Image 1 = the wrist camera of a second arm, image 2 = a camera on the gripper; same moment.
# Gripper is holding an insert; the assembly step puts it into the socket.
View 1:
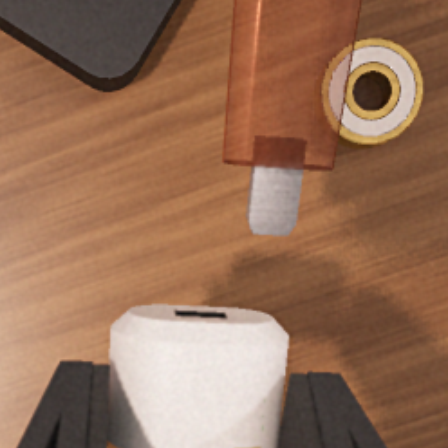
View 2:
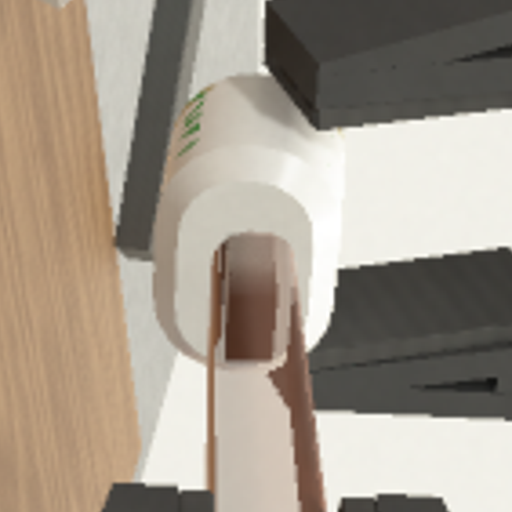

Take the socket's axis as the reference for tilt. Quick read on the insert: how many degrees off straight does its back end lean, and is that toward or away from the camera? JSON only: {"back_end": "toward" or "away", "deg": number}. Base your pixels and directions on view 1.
{"back_end": "toward", "deg": 5}
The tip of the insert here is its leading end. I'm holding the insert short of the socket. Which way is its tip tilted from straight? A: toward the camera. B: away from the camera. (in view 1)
B
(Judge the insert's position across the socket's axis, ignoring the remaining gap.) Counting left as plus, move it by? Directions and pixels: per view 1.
7.3 mm
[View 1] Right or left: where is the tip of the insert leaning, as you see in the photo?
left
